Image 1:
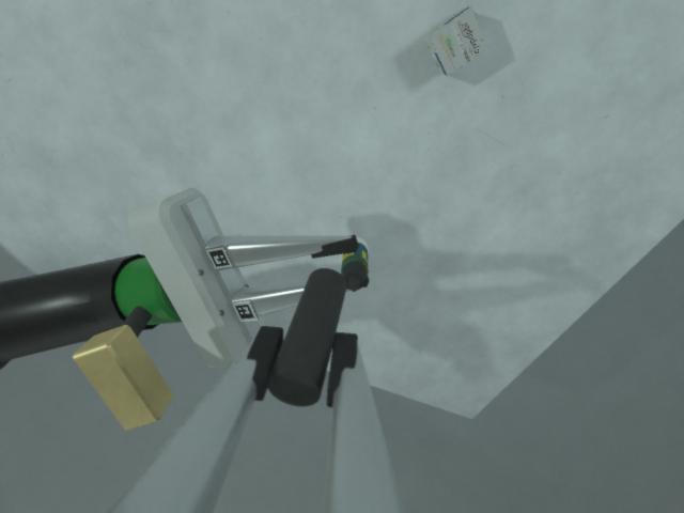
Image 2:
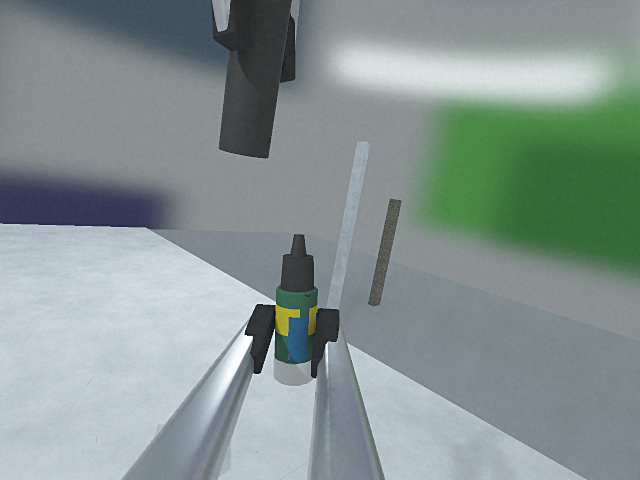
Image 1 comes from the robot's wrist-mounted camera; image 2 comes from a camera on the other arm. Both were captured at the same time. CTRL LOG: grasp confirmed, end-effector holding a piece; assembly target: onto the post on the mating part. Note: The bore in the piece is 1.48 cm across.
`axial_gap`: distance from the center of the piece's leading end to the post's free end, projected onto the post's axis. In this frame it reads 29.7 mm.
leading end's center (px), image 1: (327, 283)
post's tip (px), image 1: (353, 288)
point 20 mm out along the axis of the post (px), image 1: (352, 307)
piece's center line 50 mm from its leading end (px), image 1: (298, 376)
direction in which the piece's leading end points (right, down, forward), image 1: [0.17, -0.57, 0.80]
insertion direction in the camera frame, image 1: [0.05, -0.40, 0.92]
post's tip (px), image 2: (299, 234)
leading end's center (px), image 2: (243, 153)
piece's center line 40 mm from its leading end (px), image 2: (259, 32)
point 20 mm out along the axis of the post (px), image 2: (300, 183)
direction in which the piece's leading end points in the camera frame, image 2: [-0.19, 0.94, 0.29]
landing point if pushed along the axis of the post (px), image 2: (242, 233)
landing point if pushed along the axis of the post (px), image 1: (332, 257)

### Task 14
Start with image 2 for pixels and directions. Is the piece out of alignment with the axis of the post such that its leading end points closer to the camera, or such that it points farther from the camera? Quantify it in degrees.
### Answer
farther, 12°

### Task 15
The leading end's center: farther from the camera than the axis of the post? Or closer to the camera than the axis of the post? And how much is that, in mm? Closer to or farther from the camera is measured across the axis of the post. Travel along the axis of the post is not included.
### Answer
closer, 2 mm

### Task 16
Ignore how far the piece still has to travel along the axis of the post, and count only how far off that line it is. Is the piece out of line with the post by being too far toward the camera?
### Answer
Yes

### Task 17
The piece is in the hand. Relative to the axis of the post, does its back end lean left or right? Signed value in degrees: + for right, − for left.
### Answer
7

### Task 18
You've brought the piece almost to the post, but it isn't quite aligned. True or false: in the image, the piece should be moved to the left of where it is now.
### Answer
False

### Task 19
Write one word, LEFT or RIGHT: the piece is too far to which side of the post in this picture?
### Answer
LEFT

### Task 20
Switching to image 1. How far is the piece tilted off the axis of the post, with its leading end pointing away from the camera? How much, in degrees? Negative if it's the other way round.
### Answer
-12

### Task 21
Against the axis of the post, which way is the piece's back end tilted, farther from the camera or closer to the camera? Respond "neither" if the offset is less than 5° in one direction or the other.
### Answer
farther
